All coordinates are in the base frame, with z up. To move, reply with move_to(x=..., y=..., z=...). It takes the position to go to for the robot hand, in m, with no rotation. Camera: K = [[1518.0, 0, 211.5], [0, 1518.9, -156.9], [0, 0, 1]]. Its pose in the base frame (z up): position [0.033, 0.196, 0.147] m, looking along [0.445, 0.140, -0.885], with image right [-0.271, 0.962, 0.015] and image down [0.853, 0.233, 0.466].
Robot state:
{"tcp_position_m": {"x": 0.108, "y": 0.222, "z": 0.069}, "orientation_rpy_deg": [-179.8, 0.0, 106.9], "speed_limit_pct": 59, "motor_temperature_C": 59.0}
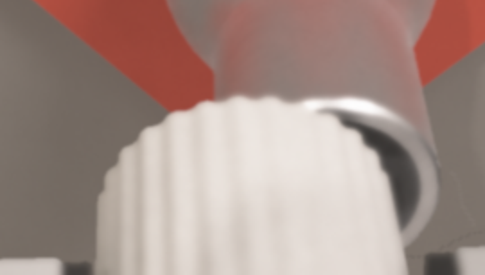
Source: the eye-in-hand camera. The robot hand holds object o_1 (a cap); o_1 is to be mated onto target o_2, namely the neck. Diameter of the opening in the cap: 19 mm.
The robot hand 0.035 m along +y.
move_to(x=0.108, y=0.257, z=0.069)
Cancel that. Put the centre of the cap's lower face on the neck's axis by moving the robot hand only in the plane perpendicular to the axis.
move_to(x=0.106, y=0.228, z=0.069)
